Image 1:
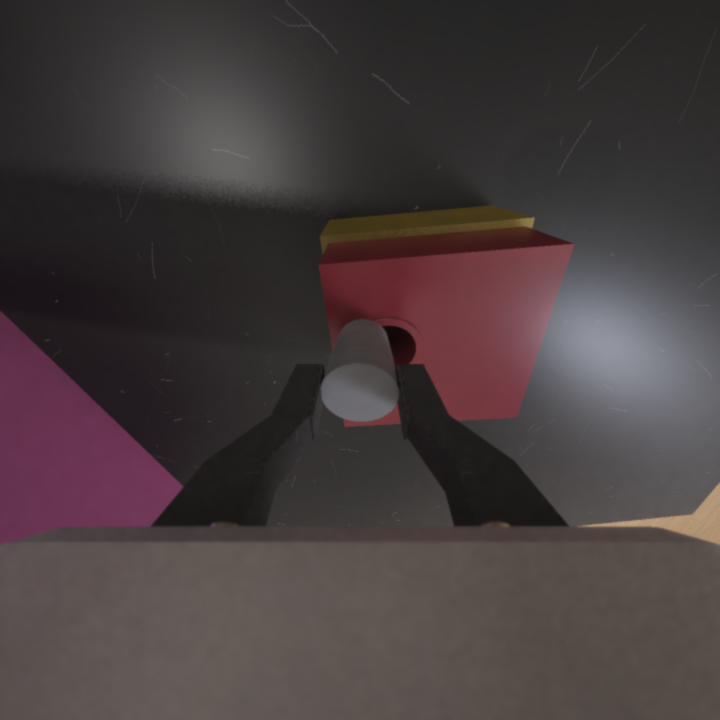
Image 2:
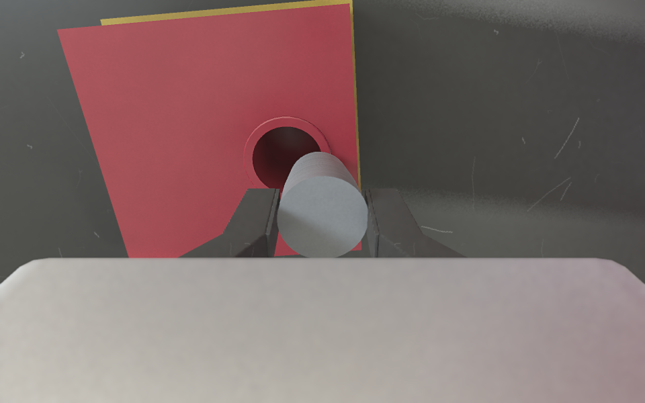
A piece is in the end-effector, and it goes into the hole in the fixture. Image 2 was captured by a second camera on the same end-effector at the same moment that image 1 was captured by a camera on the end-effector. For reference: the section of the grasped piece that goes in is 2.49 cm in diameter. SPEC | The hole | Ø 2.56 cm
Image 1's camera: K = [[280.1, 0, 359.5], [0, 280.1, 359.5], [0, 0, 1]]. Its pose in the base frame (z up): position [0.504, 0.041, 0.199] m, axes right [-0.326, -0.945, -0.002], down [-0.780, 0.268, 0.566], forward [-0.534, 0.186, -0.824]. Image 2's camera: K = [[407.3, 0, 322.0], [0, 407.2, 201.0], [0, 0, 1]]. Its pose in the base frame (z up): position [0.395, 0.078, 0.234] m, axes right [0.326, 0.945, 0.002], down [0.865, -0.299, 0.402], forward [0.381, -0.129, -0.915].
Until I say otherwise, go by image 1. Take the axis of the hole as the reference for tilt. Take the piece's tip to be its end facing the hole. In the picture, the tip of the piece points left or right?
right
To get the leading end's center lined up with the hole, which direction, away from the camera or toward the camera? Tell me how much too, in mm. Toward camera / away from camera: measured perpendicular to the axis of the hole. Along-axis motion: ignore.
Away, 7.6 mm
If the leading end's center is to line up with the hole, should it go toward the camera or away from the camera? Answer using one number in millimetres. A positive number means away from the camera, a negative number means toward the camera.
7.6
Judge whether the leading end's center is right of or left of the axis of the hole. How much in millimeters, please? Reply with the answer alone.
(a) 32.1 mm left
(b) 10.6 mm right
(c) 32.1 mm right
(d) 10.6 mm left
d
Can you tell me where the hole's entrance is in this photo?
(387,350)
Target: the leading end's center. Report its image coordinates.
(363,341)
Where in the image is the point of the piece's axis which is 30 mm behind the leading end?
(360,386)
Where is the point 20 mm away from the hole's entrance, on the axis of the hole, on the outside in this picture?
(391,377)
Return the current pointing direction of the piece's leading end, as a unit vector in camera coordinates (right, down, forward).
[0.04, -0.58, 0.81]
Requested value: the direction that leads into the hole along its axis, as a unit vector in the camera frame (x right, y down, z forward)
[0.00, -0.57, 0.82]
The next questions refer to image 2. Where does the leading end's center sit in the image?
(318,180)
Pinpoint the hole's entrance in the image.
(287,161)
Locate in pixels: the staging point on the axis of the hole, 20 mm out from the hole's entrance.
(282,180)
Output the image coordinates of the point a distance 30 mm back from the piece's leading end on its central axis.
(322,213)
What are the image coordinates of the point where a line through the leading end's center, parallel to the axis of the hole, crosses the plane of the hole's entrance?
(318,177)
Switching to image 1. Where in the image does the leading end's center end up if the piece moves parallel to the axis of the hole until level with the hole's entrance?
(363,338)
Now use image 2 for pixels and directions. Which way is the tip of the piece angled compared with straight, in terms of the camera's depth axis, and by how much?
Away from the camera, 2°
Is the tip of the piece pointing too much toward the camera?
No
